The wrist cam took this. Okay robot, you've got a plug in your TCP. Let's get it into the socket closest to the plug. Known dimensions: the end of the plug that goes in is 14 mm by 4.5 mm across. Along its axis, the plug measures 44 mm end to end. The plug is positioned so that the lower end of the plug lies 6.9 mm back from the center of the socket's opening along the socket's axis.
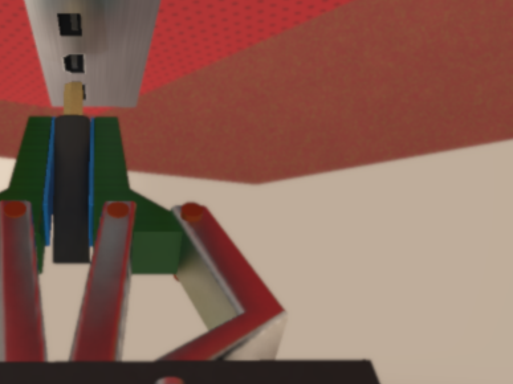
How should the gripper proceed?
It's lined up and straight, so push it straight in.
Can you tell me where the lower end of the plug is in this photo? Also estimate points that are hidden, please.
(73, 89)
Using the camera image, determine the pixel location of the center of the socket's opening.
(74, 64)
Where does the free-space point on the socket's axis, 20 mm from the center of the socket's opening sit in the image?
(73, 139)
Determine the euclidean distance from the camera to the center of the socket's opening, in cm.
16.2 cm
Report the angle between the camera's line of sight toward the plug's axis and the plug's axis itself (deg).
72.7
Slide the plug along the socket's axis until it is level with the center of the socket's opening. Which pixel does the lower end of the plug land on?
(74, 64)
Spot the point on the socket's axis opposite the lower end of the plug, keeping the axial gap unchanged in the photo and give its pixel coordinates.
(73, 89)
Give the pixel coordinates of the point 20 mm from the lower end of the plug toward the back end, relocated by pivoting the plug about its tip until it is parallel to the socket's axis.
(72, 166)
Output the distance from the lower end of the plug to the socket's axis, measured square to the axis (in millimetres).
0.0
